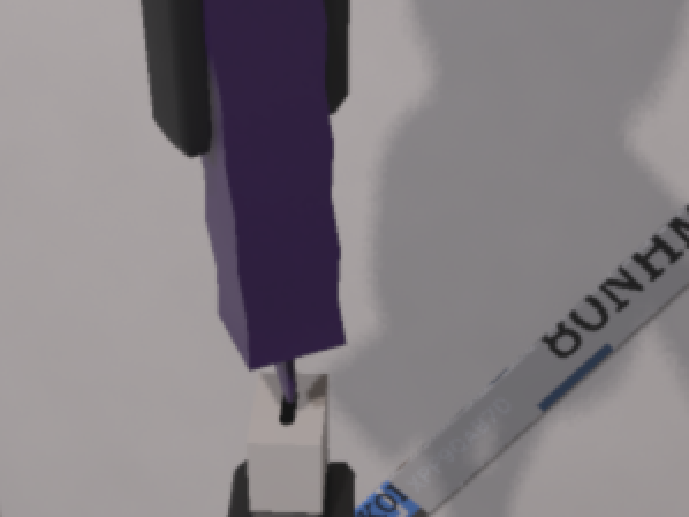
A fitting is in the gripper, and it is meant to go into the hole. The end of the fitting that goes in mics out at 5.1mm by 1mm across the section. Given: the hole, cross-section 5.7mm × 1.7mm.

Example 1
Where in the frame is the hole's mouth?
(288, 407)

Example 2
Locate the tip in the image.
(287, 394)

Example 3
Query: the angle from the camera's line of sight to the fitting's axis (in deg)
52

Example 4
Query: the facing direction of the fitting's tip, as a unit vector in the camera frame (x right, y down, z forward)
[0.05, 0.85, 0.53]

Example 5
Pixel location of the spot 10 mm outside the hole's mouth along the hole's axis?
(286, 327)

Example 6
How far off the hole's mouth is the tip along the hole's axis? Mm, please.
2.5 mm

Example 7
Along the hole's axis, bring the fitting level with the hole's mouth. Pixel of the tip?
(287, 414)

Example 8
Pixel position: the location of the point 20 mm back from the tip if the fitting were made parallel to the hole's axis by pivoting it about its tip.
(281, 221)

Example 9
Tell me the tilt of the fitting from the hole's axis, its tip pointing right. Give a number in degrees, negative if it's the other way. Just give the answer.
3

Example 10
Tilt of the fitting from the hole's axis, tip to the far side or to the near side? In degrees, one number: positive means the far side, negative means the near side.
-1

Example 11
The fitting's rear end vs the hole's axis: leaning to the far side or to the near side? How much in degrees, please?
1° to the far side

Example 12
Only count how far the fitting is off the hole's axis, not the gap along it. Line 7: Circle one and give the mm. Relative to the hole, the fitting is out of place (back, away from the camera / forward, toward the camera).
Forward, toward the camera, 1.1 mm

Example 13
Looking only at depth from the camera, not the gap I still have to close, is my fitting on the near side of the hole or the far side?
It's on the near side.

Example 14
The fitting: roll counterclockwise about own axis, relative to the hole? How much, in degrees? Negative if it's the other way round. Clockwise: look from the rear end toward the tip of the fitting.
24

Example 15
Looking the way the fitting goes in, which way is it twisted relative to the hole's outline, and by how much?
Counterclockwise, 24°

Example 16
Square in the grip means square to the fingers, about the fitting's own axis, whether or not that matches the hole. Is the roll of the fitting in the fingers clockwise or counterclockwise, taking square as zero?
Clockwise
